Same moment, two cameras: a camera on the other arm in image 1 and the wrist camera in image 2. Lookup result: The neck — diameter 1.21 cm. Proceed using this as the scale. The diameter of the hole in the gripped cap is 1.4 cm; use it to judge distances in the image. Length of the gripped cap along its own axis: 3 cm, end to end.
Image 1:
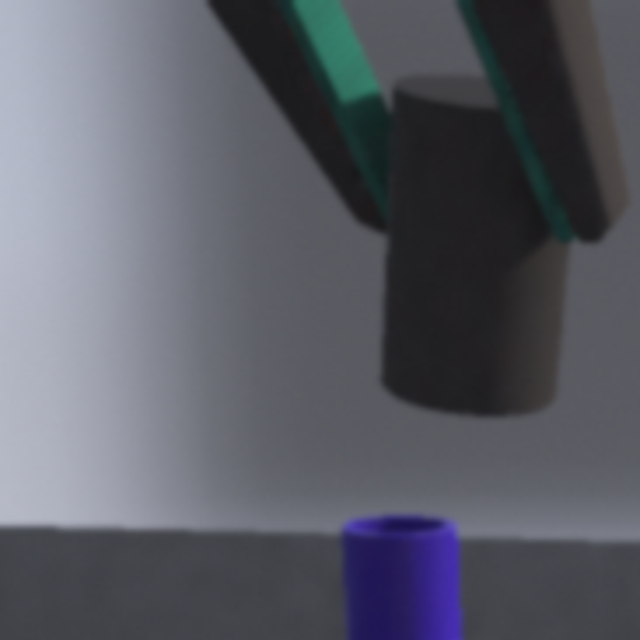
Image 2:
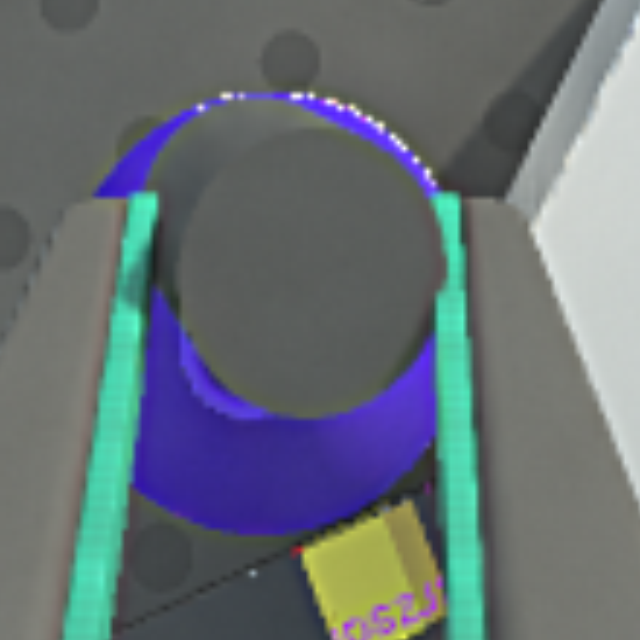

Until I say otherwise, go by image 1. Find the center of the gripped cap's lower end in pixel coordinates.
(468, 390)
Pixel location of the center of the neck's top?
(399, 524)
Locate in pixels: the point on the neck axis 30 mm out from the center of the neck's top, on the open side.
(388, 224)
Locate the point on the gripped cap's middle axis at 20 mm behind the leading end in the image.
(481, 197)
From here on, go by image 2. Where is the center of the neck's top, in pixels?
(250, 344)
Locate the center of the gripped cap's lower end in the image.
(253, 216)
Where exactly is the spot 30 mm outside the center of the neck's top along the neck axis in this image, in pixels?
(233, 386)
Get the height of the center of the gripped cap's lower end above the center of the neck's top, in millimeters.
13
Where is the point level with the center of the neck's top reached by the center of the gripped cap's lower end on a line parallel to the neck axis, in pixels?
(259, 209)
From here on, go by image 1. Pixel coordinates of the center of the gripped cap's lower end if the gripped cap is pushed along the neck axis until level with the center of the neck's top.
(471, 511)
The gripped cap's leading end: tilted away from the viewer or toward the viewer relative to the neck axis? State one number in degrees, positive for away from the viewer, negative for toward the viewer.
10
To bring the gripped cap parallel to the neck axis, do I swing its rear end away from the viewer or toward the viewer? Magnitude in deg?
10° away
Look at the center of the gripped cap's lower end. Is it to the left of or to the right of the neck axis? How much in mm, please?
8 mm right
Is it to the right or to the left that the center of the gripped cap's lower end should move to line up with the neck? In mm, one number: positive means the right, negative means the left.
-8
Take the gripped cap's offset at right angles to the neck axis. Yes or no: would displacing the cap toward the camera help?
Yes
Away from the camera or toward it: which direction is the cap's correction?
Toward the camera.
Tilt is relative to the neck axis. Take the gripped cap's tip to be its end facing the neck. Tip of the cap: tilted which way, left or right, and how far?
5° to the left
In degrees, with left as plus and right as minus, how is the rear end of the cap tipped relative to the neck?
-5°
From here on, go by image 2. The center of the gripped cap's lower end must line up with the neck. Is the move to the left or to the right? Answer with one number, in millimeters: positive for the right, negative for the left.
-1
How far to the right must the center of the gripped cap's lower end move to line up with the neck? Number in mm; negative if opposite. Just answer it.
-1
